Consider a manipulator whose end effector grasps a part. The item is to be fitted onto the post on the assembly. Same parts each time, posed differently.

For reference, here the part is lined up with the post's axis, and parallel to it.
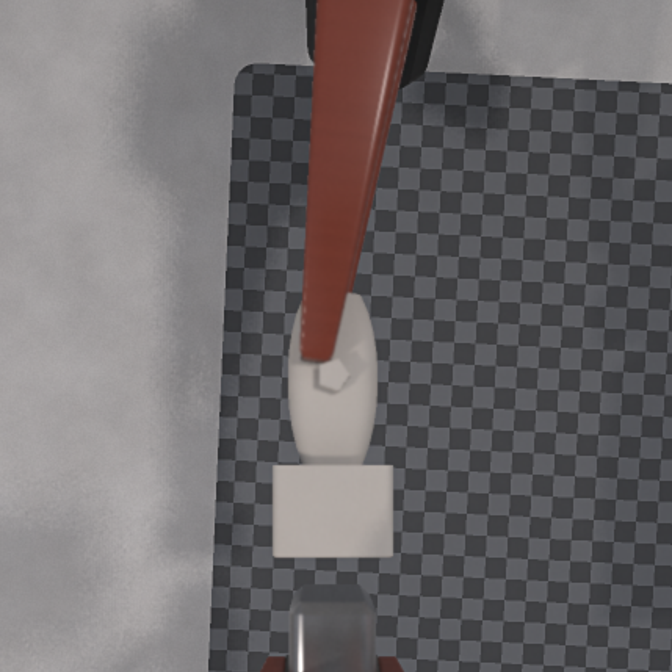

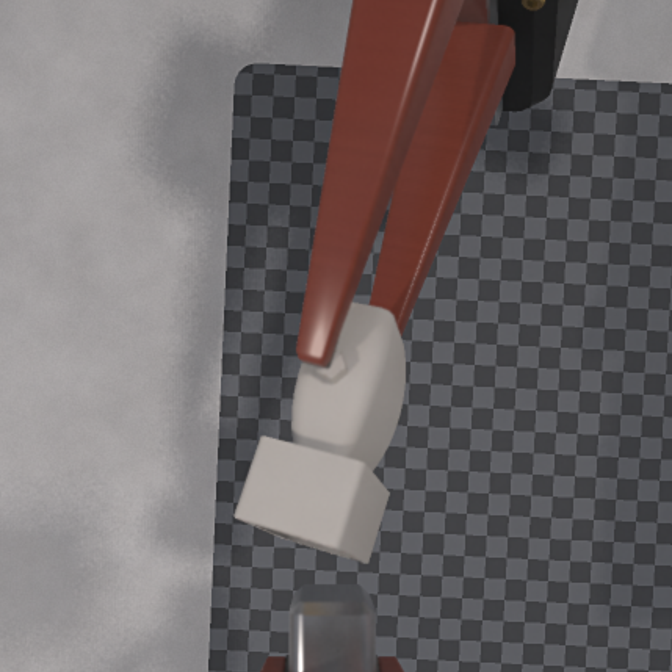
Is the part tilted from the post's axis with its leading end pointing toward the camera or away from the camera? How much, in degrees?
toward, 9°
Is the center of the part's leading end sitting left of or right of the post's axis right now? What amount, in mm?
left, 5.4 mm
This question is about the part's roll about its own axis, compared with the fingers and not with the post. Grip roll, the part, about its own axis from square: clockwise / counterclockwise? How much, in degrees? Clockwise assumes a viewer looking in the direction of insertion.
clockwise, 1°
